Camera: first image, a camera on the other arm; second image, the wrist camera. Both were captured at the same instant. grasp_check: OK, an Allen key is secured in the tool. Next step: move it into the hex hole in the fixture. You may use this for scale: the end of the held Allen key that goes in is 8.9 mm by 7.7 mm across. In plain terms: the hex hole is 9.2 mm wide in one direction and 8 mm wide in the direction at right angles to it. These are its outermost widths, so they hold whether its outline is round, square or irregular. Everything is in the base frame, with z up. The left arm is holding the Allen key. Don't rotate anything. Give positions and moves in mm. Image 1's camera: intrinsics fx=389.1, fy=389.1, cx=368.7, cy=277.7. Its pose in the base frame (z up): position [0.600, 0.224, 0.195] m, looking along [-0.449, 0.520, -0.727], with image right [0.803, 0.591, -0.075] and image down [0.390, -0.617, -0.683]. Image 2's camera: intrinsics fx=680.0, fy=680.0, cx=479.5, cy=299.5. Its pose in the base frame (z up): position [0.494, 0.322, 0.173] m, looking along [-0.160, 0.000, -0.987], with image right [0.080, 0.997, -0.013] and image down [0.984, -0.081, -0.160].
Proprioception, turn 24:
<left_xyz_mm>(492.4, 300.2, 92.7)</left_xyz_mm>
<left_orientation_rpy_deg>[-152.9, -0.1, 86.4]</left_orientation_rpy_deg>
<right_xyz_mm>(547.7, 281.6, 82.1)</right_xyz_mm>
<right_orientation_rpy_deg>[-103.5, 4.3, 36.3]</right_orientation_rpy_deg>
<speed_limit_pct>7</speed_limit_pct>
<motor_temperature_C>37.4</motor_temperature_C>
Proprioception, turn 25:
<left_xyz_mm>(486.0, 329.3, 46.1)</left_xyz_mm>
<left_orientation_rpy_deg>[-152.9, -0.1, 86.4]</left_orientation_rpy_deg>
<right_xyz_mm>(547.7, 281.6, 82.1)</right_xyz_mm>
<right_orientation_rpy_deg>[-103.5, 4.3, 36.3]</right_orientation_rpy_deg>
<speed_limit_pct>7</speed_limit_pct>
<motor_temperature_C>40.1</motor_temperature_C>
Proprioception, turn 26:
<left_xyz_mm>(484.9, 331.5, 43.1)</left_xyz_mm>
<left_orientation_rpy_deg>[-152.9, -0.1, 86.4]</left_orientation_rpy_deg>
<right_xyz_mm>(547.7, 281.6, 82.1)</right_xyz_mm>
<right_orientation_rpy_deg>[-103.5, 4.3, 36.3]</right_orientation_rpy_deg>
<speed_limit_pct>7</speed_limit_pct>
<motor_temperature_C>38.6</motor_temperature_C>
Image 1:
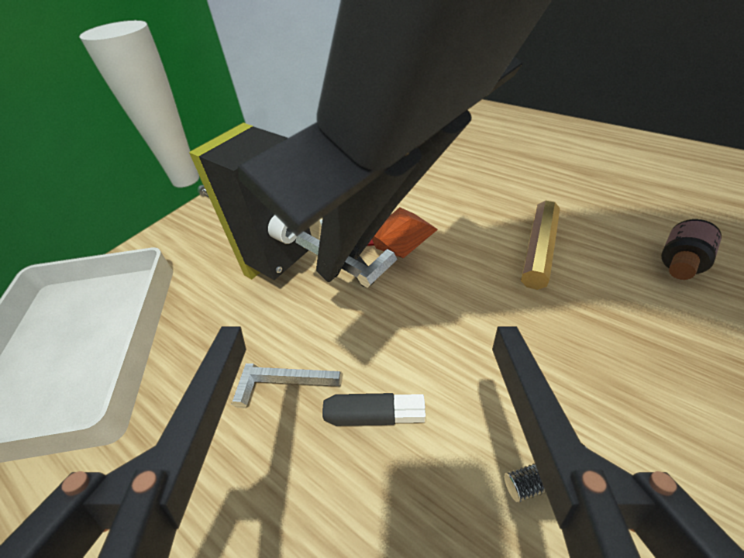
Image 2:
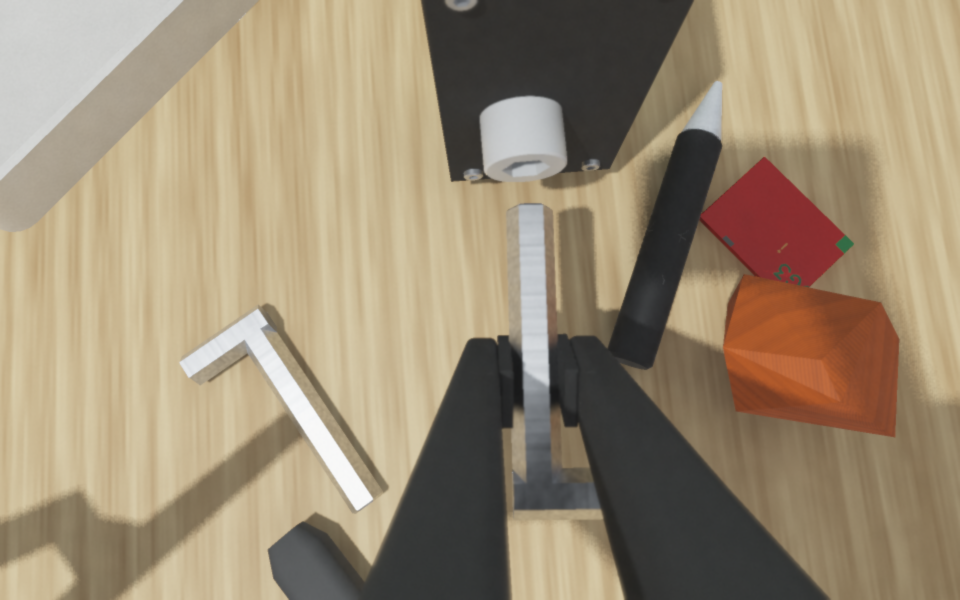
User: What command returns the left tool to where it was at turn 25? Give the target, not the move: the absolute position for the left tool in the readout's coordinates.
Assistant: (486.0, 329.3, 46.1)
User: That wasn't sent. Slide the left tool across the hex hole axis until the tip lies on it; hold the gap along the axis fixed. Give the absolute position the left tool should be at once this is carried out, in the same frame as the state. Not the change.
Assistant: (484.9, 331.4, 44.7)
